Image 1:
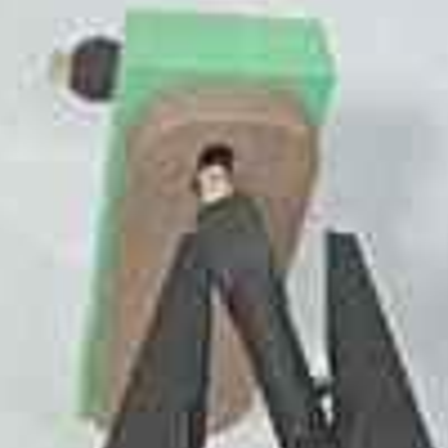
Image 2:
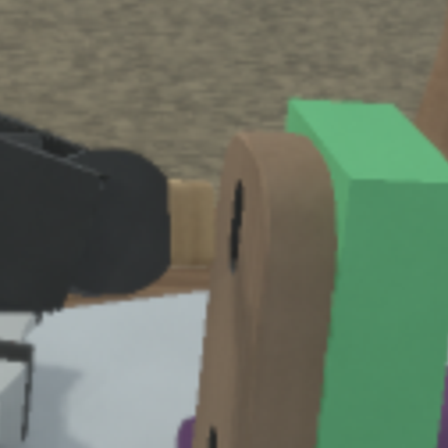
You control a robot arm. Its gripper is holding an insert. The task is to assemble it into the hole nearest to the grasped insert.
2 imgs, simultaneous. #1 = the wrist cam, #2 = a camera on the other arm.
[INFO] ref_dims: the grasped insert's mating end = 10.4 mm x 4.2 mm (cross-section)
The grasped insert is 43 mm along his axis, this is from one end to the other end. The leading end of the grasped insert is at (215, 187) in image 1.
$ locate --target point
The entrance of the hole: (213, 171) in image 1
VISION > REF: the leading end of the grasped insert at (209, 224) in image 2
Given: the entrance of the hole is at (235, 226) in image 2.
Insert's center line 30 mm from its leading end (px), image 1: (281, 368)
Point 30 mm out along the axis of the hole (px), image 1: (233, 353)
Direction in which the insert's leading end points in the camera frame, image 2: [0.95, 0.06, 0.31]
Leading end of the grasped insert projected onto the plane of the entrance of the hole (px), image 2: (236, 225)
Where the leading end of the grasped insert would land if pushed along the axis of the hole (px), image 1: (213, 170)

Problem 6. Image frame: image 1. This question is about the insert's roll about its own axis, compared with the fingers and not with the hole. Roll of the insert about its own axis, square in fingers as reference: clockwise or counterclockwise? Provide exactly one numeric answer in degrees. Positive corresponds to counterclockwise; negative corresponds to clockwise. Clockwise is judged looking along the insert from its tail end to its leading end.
11.7

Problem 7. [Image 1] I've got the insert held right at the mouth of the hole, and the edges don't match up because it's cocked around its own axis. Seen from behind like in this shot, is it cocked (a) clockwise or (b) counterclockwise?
b

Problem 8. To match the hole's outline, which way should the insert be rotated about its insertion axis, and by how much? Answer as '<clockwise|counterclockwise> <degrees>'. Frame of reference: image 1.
clockwise 22.2

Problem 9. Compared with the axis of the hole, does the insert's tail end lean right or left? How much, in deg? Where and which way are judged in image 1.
Right, 10.9°

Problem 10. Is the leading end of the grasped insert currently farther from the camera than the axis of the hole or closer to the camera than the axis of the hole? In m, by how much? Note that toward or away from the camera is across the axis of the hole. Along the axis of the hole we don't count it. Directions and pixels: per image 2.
Closer, 0.0001 m
